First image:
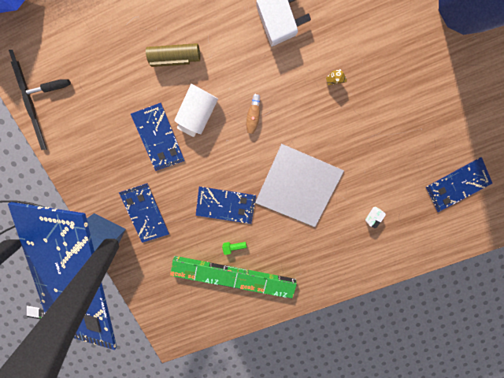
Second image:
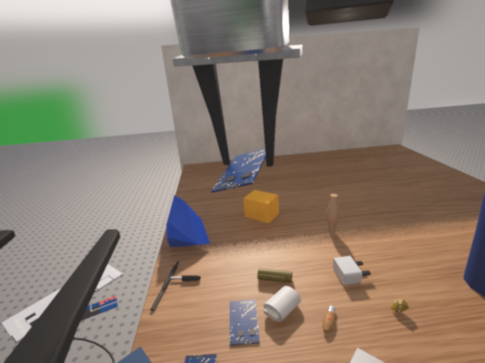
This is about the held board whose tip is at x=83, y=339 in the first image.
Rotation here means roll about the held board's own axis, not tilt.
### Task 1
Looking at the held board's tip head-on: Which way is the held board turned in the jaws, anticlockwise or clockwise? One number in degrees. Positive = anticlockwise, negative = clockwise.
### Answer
16
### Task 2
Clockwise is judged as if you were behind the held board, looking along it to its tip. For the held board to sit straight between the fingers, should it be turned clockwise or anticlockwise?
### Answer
anticlockwise
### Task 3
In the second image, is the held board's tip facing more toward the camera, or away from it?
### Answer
toward
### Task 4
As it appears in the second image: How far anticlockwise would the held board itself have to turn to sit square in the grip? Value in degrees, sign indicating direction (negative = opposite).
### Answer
-16
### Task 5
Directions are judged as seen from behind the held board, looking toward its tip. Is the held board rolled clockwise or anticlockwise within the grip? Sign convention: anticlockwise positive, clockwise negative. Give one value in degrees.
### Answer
-16
